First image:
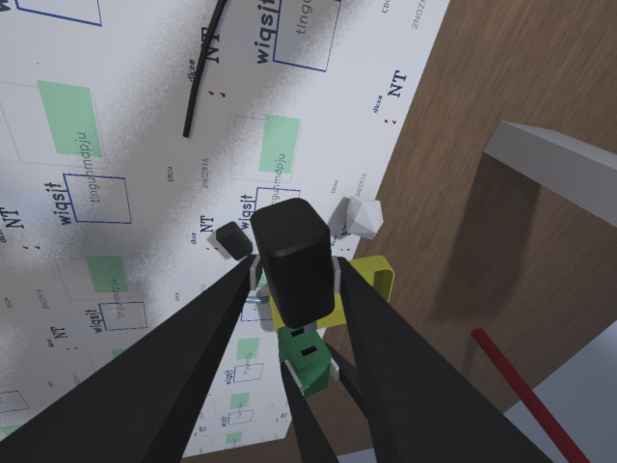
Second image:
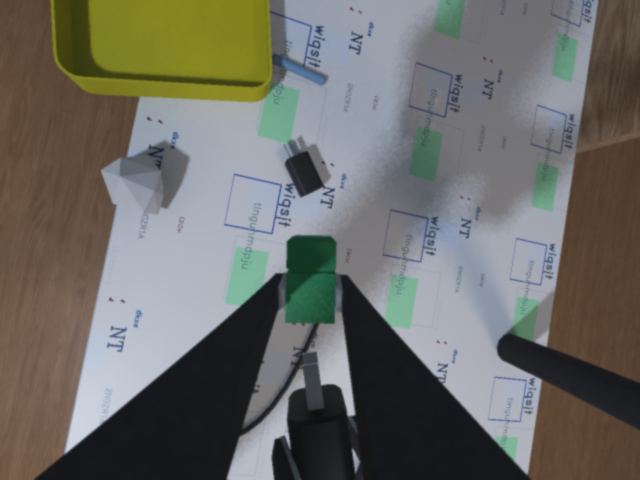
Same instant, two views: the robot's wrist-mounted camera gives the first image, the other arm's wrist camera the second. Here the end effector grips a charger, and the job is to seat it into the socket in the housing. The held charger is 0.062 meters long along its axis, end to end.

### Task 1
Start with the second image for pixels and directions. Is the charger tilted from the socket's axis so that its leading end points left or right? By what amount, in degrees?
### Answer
Left, 9°
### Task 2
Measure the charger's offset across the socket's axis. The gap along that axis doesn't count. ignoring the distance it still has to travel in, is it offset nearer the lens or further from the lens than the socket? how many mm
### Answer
nearer the lens, 2 mm
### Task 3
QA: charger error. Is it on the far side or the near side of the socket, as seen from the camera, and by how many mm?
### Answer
Near side, 2 mm
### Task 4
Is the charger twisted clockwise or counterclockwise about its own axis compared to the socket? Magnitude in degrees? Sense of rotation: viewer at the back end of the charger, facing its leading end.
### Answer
Clockwise, 3°
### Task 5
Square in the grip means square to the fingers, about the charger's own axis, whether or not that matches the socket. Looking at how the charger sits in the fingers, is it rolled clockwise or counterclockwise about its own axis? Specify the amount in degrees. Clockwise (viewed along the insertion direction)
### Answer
Counterclockwise, 24°
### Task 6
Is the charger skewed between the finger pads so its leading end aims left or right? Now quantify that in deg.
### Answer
Left, 7°
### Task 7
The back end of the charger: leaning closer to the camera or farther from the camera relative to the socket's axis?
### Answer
Closer
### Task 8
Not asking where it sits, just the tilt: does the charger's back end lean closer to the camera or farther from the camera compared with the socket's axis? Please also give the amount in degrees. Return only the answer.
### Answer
Closer, 2°
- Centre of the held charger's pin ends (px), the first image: (305, 320)
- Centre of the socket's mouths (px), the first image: (303, 341)
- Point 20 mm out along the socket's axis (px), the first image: (304, 315)
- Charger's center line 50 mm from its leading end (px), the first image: (292, 246)
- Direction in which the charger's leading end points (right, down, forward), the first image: [0.10, 0.76, 0.64]
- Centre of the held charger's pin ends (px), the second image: (309, 358)
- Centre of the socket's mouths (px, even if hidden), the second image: (311, 313)
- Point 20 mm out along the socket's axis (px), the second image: (309, 360)
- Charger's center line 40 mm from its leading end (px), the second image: (322, 452)
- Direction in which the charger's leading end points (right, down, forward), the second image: [-0.13, -0.99, -0.01]
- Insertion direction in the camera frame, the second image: [0.02, -1.00, -0.04]
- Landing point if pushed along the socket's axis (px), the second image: (310, 314)
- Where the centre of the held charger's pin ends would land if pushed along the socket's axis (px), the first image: (304, 343)
